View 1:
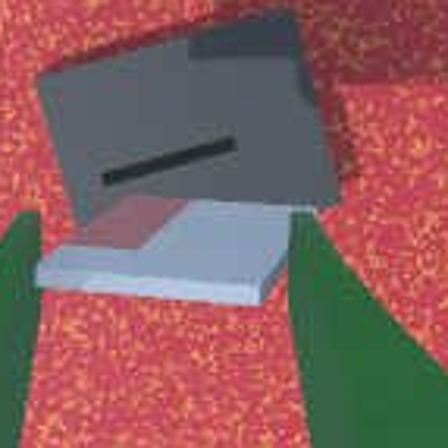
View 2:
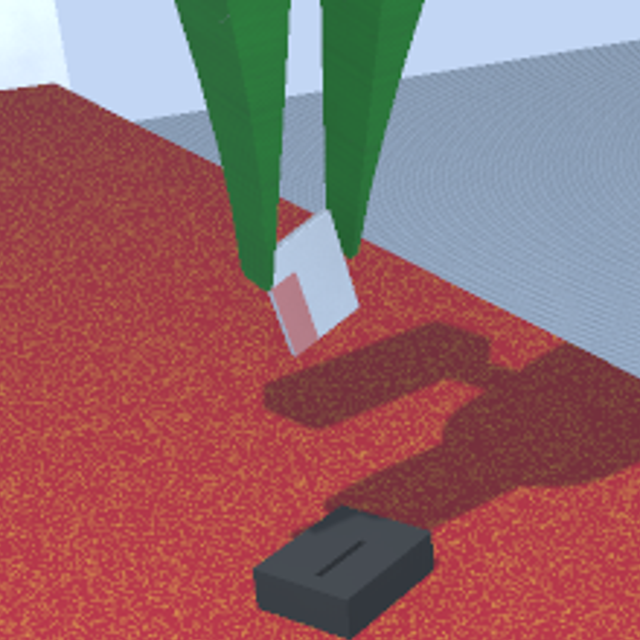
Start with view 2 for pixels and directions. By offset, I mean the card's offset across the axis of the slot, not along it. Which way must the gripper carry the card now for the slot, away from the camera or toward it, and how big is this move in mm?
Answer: Toward the camera, 1 mm.
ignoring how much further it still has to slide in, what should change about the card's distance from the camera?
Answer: make it closer
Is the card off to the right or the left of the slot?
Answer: It's off to the right.
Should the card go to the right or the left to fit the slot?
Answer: It should go to the left.
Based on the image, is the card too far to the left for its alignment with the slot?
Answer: No
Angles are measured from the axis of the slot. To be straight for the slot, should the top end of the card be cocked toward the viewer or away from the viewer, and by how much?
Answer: Away from the viewer, 18.3°
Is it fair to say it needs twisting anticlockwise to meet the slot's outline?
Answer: Yes
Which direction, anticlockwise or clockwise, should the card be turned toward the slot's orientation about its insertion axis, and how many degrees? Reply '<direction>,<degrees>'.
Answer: anticlockwise,15.9
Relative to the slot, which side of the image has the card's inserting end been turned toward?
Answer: Right
